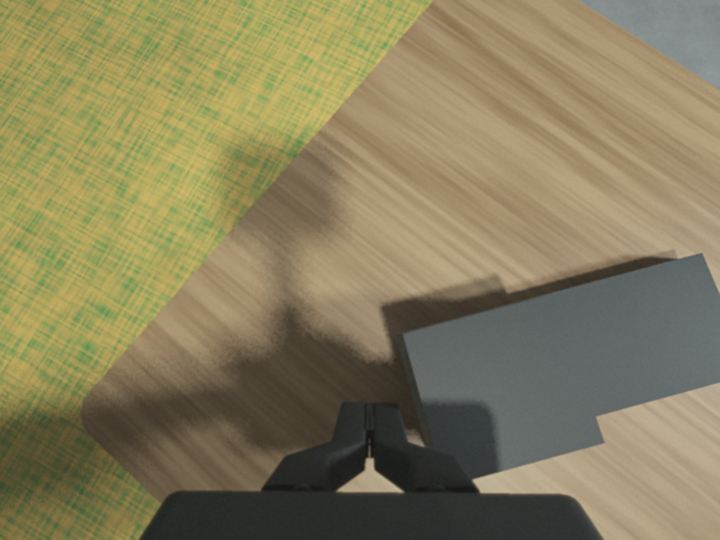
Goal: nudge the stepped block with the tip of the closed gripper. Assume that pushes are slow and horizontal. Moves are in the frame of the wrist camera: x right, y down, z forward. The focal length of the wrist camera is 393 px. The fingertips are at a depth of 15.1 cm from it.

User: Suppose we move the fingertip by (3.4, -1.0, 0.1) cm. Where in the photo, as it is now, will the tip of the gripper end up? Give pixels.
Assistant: (458, 388)

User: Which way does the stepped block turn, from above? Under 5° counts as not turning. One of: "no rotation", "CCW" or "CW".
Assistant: no rotation
